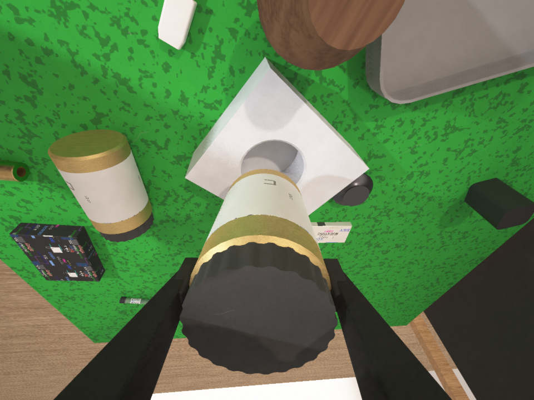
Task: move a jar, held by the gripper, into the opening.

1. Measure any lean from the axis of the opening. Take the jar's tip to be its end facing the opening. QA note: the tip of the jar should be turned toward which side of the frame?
Left

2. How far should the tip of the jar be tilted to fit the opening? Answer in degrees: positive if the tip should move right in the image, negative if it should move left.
-3°

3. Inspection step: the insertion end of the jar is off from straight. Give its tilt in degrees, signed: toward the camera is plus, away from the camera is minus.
-17°

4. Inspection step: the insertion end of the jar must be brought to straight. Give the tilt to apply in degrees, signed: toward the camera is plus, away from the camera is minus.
17°

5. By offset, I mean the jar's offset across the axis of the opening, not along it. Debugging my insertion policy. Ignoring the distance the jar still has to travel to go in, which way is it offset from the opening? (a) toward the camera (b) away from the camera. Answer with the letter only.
a

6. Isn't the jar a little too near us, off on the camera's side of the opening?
Yes

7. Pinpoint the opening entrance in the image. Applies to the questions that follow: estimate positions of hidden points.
[272, 171]

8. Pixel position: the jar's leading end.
[264, 204]

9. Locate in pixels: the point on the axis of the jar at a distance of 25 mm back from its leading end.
[263, 221]

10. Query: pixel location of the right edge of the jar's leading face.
[299, 200]

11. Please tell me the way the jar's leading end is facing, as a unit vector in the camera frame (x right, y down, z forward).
[0.01, -0.40, 0.91]

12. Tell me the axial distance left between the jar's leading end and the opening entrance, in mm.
44.4

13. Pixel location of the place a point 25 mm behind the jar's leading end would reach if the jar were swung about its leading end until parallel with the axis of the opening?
[266, 229]

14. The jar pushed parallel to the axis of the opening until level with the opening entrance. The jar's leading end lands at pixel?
[260, 171]
